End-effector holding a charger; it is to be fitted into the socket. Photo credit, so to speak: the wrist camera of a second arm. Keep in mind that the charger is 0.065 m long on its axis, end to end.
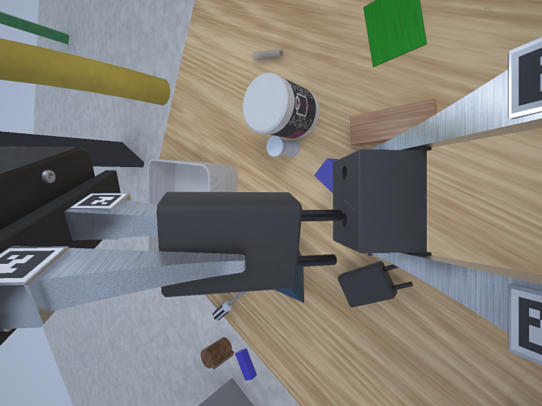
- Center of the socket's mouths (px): [344, 196]
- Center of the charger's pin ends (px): [338, 237]
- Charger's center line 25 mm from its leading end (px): [276, 239]
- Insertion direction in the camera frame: [1.00, 0.00, 0.07]
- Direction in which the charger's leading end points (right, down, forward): [0.98, 0.00, 0.20]
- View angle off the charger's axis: 64 degrees
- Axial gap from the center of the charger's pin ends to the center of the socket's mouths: 3.1 mm
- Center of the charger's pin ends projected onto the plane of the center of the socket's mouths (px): [345, 237]

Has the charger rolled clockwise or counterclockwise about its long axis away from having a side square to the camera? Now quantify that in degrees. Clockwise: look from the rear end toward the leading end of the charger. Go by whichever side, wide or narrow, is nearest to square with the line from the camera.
24 degrees clockwise

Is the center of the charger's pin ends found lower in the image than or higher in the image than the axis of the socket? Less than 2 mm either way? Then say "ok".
Lower

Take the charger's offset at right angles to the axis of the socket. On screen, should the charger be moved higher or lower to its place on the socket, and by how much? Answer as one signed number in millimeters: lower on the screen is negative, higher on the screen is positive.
+16.5 mm

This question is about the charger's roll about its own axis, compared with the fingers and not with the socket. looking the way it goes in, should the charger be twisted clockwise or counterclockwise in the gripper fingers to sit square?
clockwise

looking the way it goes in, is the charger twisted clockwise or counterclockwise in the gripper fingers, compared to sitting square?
counterclockwise

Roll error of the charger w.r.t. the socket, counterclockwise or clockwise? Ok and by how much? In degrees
16 degrees clockwise

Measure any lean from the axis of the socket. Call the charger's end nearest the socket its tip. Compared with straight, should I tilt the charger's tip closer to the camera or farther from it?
Closer to the camera.

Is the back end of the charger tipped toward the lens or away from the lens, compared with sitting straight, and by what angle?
Toward the lens, 8°
